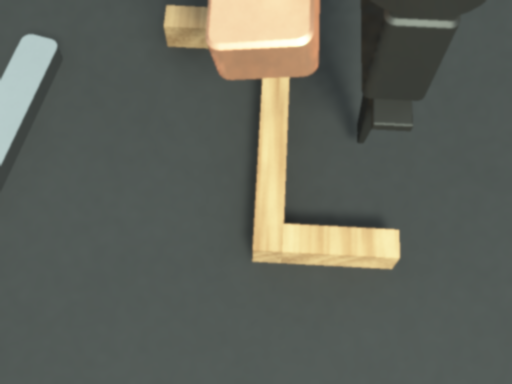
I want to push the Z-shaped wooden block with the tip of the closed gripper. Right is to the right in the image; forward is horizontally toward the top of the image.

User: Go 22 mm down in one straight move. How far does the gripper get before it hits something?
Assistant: About 12 mm
